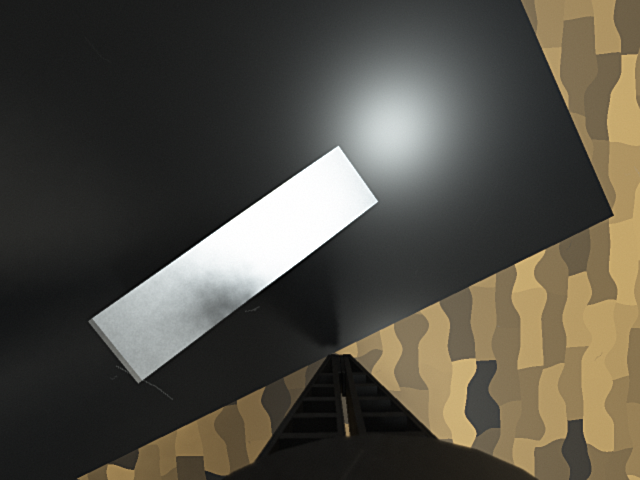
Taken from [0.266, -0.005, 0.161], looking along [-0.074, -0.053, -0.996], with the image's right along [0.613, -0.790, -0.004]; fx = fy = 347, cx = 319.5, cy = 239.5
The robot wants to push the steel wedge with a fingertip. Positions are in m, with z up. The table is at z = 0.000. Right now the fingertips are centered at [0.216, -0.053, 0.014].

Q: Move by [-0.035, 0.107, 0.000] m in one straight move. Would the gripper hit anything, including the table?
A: Yes
